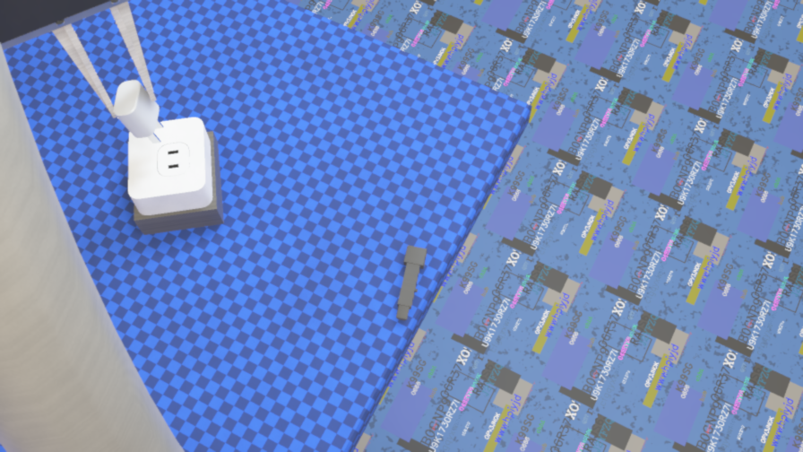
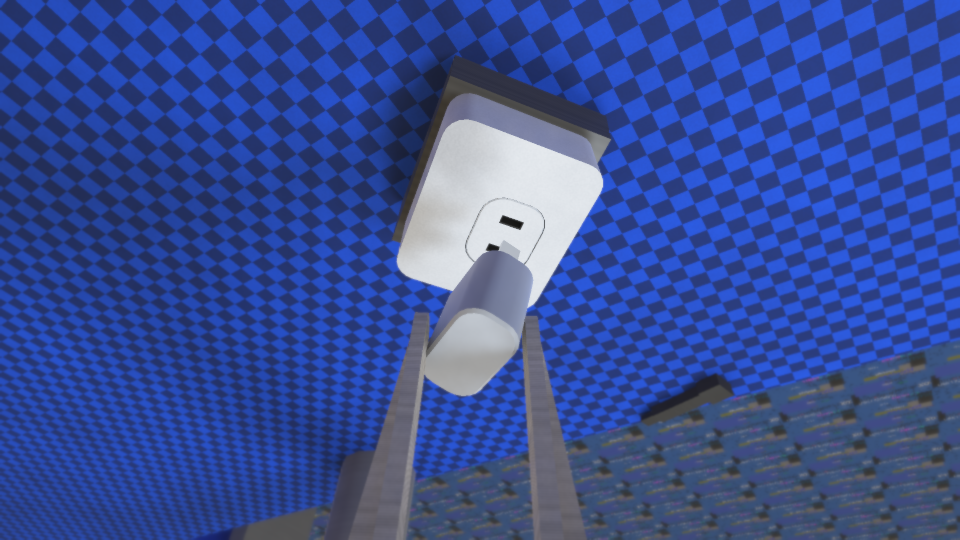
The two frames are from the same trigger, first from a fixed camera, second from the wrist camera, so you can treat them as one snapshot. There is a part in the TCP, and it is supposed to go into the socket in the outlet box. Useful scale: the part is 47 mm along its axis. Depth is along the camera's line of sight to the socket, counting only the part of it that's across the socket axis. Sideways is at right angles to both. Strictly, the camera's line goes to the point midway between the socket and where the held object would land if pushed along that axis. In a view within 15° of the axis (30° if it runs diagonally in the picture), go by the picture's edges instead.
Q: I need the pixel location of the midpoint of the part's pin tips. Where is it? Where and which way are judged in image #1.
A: (158, 135)
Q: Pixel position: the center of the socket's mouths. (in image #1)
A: (173, 159)
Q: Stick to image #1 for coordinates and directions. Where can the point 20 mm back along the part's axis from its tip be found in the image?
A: (145, 119)
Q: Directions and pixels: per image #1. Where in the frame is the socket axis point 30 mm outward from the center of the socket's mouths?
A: (162, 135)
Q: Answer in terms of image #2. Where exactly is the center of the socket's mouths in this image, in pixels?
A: (504, 236)
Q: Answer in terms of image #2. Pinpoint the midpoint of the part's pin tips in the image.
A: (500, 260)
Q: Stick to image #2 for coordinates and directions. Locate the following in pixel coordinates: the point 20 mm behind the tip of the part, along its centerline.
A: (488, 295)
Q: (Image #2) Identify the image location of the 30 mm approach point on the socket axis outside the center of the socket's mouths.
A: (506, 289)
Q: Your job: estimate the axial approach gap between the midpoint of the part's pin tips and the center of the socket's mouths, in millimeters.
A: 24
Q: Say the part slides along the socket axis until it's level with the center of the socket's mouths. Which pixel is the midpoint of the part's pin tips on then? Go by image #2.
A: (499, 220)
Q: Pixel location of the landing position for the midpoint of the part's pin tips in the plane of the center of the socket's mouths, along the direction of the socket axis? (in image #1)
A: (167, 154)
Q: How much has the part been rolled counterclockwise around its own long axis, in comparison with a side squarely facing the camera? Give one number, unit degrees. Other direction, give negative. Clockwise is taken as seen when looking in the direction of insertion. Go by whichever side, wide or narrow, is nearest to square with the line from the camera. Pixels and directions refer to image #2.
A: -17
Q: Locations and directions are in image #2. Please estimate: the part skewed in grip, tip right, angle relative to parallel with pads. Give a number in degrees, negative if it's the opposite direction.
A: 11
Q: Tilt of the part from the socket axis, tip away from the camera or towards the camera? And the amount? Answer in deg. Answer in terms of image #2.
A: 5° away
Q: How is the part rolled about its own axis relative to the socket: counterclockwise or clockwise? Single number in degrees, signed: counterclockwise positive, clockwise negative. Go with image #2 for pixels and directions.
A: -10
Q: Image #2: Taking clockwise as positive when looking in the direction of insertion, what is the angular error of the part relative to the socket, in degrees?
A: 10°
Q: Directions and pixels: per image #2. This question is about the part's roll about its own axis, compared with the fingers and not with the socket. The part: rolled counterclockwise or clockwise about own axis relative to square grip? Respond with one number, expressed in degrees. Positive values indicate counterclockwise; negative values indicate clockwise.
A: -30
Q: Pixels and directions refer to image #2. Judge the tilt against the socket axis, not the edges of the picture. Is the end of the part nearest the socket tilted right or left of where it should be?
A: right
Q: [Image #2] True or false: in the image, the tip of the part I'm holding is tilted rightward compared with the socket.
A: True
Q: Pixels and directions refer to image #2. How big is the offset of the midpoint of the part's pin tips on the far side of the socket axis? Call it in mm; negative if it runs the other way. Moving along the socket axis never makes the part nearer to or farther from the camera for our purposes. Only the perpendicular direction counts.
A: -7
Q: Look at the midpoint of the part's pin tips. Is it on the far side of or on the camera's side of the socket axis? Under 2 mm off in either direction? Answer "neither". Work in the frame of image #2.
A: camera's side
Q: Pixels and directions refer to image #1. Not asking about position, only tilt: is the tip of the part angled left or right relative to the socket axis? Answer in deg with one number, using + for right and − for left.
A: 11
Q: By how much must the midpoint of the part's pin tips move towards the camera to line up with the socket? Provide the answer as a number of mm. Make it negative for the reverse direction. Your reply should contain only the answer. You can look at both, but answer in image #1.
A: 7
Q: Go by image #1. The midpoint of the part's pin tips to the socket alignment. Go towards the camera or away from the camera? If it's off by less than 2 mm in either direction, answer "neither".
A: towards
